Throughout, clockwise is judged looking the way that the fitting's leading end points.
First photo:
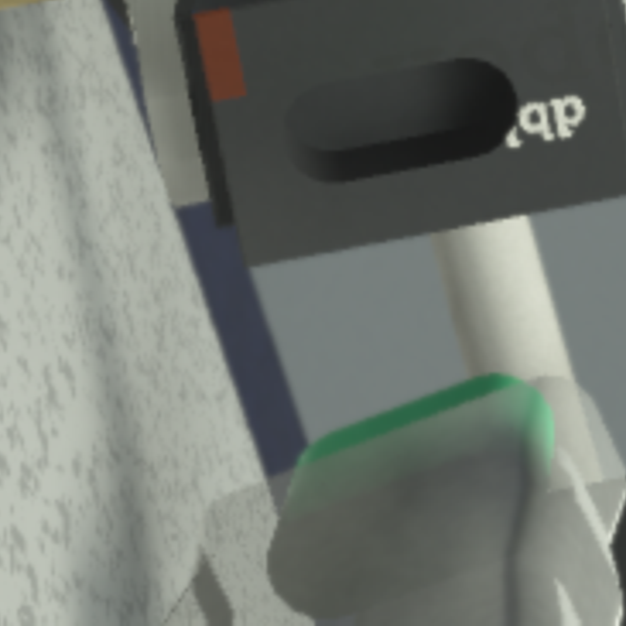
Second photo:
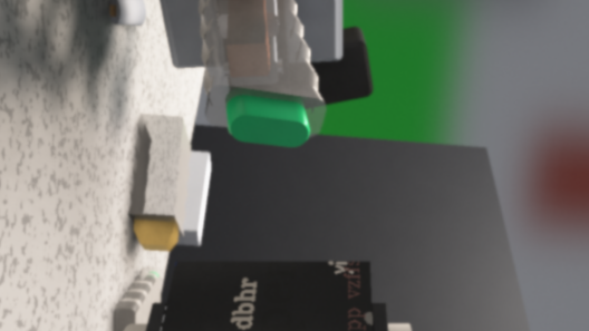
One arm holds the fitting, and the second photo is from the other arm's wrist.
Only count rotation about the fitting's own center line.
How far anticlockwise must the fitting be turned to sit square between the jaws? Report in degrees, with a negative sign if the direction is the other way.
-15
